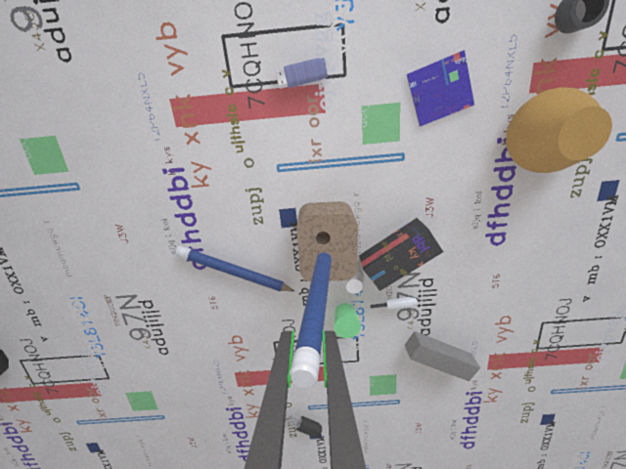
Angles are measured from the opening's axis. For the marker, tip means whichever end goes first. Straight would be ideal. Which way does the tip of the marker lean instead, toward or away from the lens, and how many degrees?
Away from the lens, 1.5°
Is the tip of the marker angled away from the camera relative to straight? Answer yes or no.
yes
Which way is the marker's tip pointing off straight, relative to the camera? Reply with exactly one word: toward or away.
away
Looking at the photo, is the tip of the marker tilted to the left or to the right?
To the right.
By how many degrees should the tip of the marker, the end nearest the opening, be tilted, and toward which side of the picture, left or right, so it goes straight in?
6.0° to the left
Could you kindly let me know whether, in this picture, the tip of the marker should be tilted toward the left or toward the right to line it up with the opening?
The tip should be tilted toward the left.
